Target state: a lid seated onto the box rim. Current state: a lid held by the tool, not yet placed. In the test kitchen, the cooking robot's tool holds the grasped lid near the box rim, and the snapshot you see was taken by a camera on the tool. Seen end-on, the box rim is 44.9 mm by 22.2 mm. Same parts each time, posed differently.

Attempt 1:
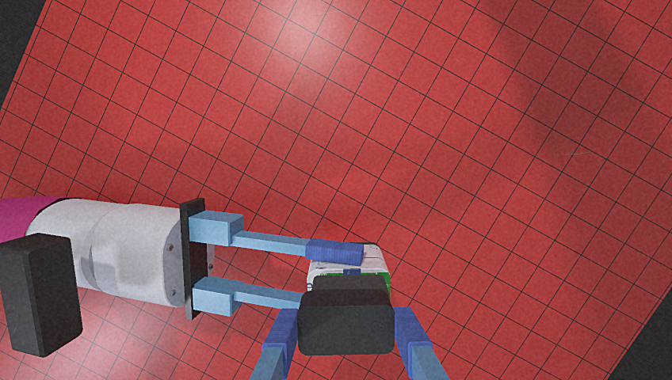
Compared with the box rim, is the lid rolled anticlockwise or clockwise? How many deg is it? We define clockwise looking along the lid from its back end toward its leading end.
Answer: 0 degrees
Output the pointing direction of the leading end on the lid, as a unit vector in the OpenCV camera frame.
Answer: [0.00, -0.09, 1.00]

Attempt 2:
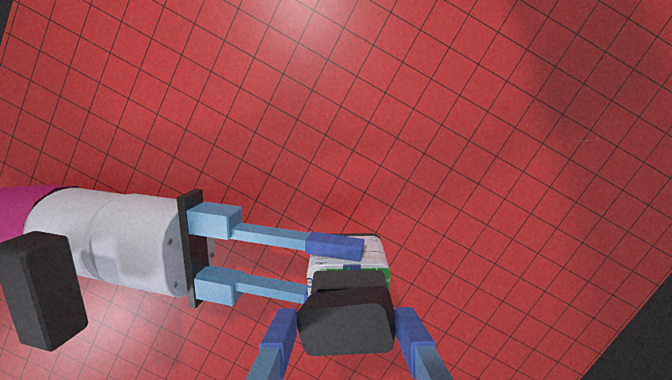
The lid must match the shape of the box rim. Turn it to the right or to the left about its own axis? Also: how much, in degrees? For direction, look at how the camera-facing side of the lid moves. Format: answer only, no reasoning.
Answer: 15 degrees right
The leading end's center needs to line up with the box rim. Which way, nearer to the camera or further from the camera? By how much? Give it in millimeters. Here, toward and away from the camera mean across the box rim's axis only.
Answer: 0 mm
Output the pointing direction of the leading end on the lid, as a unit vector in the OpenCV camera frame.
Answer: [0.28, -0.16, 0.95]

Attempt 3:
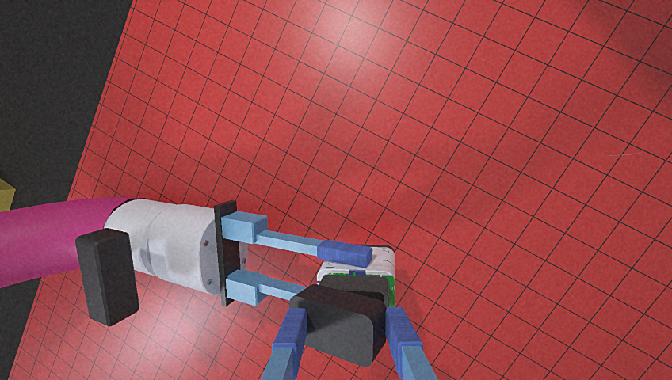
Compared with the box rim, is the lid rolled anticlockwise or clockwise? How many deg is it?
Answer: 2 degrees clockwise
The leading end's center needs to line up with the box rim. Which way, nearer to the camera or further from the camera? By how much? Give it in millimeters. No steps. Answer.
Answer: 6 mm further
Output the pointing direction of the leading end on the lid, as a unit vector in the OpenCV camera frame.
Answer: [0.49, -0.08, 0.87]

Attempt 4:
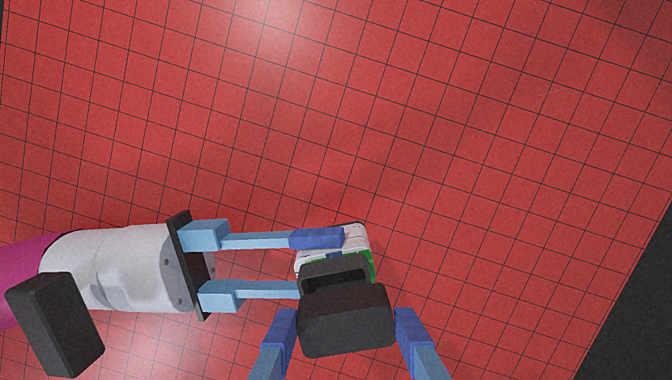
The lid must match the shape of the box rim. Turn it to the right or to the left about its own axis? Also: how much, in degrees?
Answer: 2 degrees left
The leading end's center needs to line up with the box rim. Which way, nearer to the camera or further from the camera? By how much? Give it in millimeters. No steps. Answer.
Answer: 1 mm nearer
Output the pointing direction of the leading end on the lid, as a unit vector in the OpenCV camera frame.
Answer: [-0.03, -0.32, 0.95]

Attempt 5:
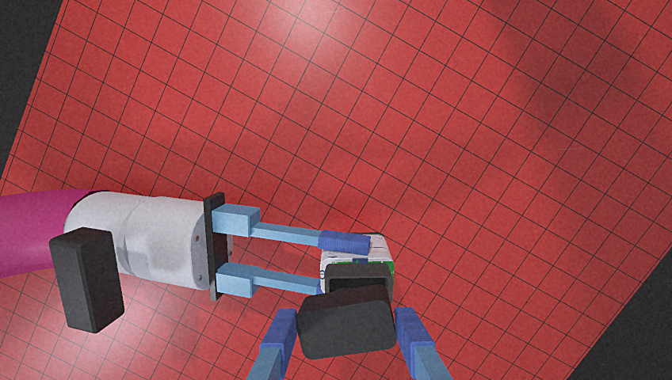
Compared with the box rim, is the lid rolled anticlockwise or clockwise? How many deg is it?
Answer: 12 degrees anticlockwise
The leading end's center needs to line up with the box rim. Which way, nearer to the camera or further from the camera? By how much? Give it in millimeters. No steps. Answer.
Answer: 7 mm further
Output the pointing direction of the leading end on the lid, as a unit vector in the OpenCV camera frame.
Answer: [0.11, -0.12, 0.99]

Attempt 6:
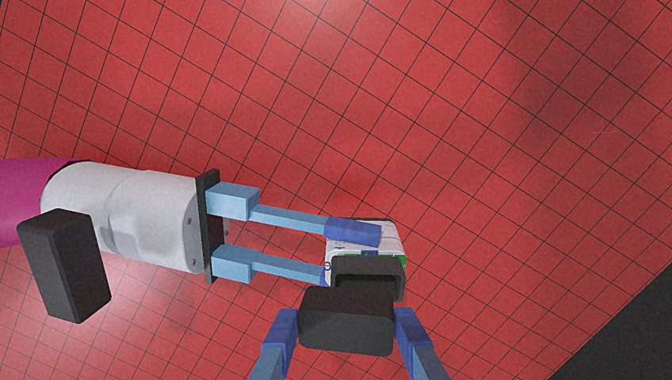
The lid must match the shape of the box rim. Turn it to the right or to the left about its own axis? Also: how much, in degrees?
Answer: 2 degrees right
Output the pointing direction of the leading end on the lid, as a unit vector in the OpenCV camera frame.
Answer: [0.15, -0.35, 0.92]

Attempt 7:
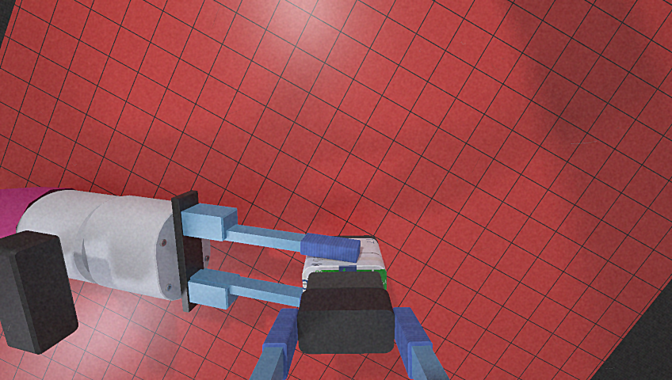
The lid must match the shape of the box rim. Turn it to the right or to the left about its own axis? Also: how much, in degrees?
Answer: 0 degrees
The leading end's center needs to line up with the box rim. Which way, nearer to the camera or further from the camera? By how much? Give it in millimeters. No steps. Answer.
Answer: 0 mm
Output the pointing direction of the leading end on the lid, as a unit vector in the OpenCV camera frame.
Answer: [0.01, -0.26, 0.97]

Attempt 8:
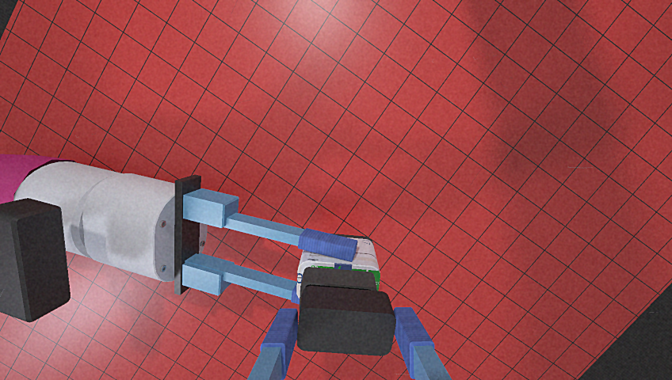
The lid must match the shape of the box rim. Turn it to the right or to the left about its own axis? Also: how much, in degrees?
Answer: 1 degree left
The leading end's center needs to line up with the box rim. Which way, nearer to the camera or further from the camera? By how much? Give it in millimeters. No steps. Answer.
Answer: 1 mm further
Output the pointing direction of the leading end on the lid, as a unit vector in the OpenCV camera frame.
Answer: [-0.03, -0.27, 0.96]
